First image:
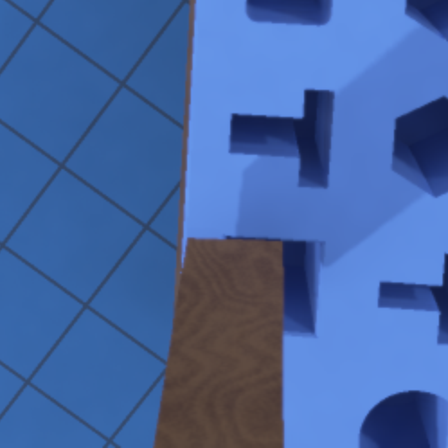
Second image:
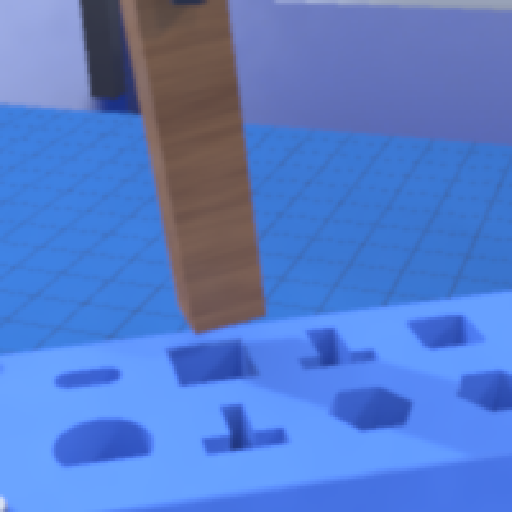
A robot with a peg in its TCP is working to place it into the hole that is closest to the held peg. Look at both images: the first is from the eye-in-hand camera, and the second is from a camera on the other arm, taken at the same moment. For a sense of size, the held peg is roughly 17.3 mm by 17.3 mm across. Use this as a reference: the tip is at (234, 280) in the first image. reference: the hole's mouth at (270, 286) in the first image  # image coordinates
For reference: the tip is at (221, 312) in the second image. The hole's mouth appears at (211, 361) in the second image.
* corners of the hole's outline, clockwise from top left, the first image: (225, 236), (322, 243), (315, 335), (220, 327)
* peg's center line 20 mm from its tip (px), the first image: (230, 343)
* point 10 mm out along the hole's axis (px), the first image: (272, 308)
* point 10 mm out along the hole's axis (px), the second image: (210, 321)
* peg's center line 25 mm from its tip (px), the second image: (204, 204)
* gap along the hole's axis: 8.5 mm
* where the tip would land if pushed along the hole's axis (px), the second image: (222, 345)
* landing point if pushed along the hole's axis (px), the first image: (234, 262)
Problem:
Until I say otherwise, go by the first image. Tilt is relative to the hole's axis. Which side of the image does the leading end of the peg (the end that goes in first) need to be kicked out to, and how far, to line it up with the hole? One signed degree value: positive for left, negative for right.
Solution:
3°
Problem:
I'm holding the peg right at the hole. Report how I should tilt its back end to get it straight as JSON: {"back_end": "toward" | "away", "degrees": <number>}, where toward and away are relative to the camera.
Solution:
{"back_end": "toward", "degrees": 7}
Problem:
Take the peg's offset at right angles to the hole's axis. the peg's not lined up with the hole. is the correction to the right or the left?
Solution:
to the right
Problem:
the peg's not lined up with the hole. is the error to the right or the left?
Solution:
to the left
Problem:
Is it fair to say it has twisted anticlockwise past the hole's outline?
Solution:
Yes
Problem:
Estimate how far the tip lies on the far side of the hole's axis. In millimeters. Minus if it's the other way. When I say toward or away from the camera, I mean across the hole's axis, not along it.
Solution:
-4.8
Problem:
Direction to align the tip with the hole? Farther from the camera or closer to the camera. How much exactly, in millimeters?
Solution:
4.8 mm farther
